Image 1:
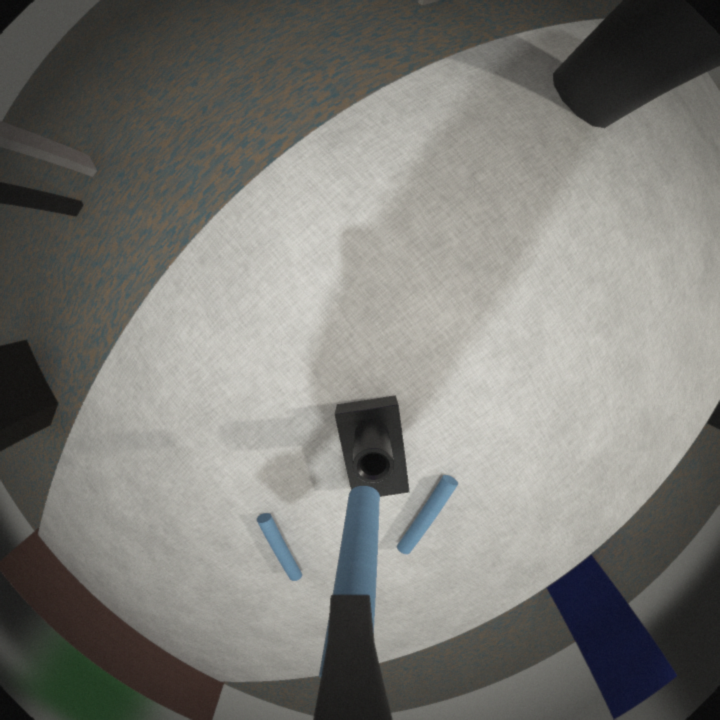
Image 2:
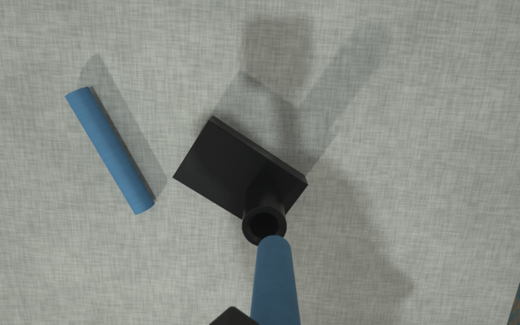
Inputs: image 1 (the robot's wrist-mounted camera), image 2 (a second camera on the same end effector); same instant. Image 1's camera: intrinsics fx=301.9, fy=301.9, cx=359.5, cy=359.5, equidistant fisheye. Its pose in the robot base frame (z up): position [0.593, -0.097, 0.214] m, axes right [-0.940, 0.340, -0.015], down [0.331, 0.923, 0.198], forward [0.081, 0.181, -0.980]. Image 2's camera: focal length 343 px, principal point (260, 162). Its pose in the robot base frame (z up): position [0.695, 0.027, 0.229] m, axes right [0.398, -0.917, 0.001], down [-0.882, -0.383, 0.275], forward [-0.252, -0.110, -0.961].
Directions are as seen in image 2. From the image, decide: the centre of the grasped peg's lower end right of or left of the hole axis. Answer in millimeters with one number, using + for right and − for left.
4.1
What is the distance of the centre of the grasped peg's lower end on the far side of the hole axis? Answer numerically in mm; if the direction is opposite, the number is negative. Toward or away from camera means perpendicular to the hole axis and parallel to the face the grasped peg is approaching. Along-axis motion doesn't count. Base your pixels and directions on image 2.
-3.2
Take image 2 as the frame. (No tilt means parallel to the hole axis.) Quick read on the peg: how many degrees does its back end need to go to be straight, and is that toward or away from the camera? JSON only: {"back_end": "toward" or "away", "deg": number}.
{"back_end": "away", "deg": 6.8}
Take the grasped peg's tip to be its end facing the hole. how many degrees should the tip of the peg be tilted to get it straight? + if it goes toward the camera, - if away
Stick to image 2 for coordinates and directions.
+6.8°
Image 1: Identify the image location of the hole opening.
(373, 466)
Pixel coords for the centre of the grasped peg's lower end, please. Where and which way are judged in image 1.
(364, 497)
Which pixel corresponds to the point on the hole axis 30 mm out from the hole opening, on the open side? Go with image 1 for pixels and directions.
(374, 497)
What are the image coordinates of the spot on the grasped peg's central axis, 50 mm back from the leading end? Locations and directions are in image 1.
(355, 585)
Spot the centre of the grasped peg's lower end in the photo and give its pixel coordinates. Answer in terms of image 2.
(274, 251)
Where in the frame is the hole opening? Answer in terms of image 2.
(264, 227)
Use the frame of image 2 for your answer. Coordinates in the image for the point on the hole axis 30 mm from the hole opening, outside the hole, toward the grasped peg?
(265, 258)
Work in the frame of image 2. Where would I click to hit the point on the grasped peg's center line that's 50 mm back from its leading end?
(274, 321)
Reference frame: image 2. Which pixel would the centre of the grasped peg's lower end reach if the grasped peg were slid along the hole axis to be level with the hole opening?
(271, 221)
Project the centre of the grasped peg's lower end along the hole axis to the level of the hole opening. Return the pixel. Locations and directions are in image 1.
(364, 465)
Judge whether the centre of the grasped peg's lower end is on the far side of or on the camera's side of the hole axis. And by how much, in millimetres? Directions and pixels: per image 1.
camera's side, 0.7 mm
